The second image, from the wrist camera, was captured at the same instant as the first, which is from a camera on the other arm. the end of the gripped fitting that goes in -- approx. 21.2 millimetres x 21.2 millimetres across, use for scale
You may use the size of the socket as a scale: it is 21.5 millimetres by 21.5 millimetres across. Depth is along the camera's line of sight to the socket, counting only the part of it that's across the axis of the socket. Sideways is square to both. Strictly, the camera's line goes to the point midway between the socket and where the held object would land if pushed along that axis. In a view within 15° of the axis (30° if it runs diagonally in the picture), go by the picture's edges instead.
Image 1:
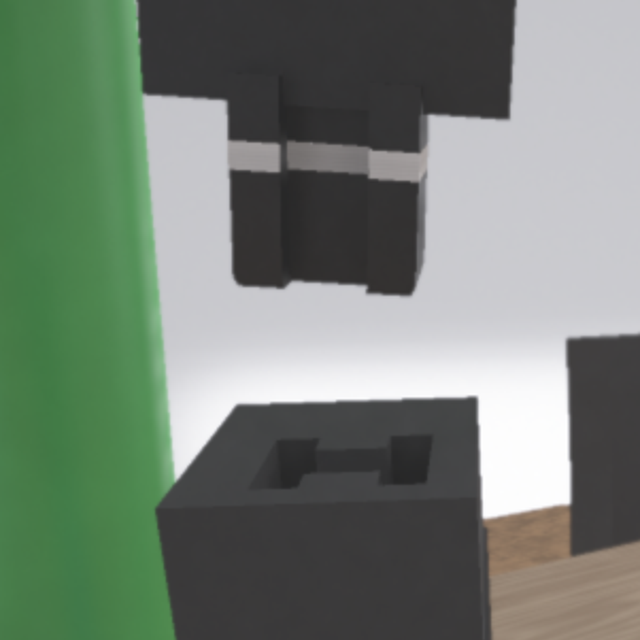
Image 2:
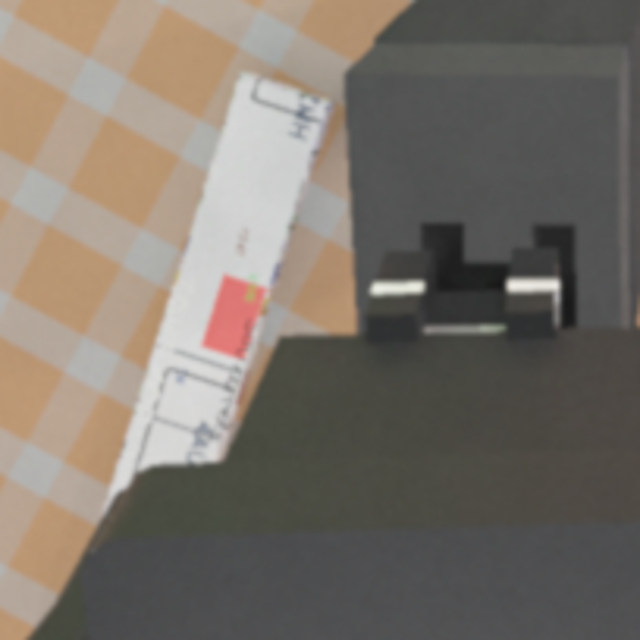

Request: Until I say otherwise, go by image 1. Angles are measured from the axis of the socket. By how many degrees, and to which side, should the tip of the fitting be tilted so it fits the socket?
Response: 5° to the right
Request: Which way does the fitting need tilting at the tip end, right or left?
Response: Right
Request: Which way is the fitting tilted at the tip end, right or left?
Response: Left
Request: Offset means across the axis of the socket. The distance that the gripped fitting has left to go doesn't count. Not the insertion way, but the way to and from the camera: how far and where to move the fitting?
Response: 4 mm closer to the camera
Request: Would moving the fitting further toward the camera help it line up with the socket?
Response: Yes
